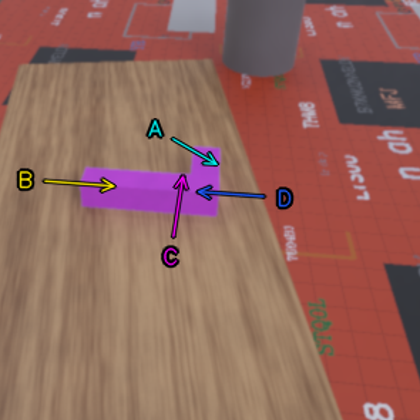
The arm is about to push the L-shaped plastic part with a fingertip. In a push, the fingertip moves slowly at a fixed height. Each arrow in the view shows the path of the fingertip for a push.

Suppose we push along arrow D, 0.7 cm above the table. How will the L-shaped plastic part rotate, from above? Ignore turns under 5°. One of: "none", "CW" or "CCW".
none
